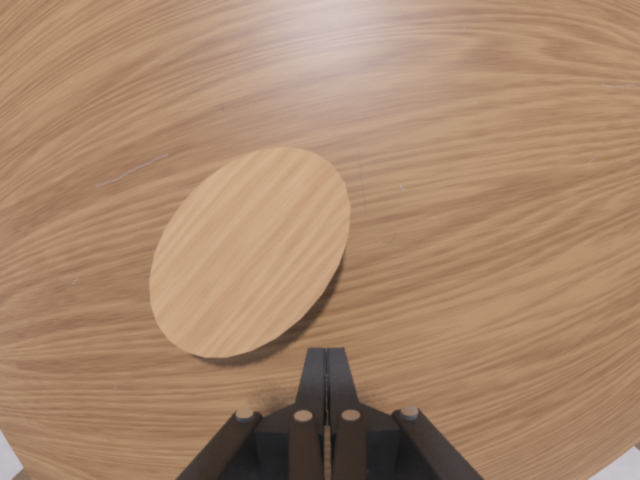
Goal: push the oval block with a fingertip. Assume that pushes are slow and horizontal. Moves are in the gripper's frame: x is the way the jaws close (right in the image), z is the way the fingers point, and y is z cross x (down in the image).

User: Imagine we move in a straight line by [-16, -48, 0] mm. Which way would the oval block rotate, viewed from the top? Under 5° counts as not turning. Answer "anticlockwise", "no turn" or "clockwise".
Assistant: anticlockwise
